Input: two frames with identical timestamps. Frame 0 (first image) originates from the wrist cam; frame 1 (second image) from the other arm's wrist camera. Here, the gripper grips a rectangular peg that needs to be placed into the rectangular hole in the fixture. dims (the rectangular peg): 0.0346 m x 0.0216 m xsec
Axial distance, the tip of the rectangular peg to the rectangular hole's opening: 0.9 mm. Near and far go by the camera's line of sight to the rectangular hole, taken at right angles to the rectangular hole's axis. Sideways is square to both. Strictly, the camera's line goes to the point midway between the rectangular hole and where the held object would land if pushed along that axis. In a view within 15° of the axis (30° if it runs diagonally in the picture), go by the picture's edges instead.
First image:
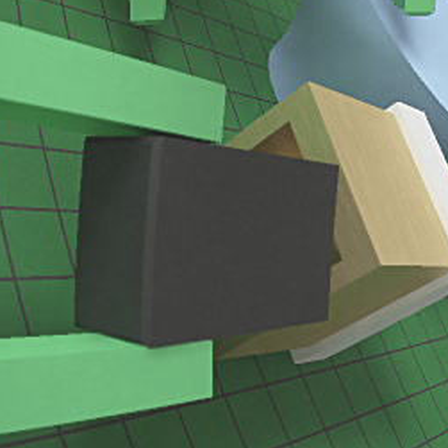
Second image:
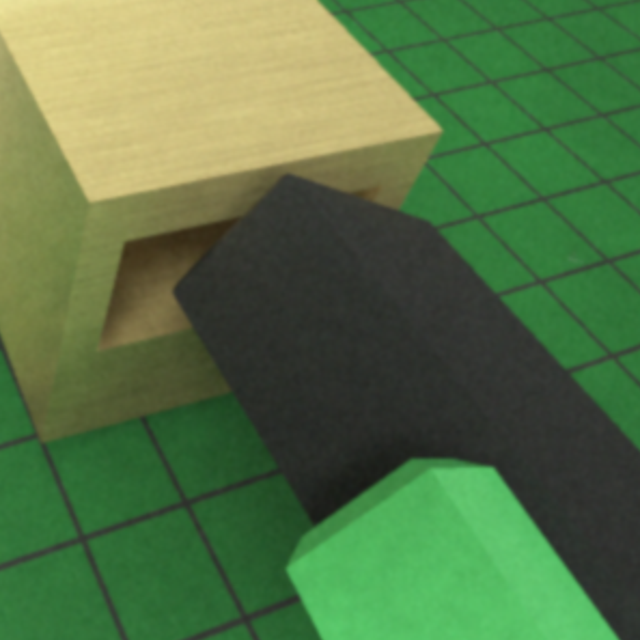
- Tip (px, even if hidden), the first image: (297, 239)
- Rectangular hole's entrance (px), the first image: (277, 212)
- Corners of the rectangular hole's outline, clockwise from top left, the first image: (222, 170), (289, 120), (342, 260), (268, 303)
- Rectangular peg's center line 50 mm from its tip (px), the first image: (132, 237)
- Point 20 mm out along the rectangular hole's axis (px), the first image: (220, 205)
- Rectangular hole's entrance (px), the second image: (234, 271)
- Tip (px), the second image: (301, 248)
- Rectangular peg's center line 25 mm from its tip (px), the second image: (424, 409)
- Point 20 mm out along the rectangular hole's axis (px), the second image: (315, 399)
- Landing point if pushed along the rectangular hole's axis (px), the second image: (298, 243)
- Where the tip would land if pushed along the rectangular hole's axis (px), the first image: (299, 239)
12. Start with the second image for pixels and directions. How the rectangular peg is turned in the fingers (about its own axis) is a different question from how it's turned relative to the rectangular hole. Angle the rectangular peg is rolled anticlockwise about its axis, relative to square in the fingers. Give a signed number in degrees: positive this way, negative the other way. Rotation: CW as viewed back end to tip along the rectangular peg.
-3.3
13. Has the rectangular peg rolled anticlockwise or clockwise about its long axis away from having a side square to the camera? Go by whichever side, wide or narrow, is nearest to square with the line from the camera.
Anticlockwise
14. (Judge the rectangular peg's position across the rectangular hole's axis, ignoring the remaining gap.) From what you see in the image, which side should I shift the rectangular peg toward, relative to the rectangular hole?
The left
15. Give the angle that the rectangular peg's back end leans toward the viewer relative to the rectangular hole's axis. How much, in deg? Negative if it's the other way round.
-1.3
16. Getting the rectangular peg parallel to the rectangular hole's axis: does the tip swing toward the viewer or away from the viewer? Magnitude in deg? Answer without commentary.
Away, 1.3°
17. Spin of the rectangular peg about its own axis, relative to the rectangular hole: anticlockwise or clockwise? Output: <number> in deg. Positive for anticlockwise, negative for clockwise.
-31.9
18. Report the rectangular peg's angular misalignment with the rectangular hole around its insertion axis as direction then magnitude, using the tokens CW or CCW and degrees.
CW 31.9
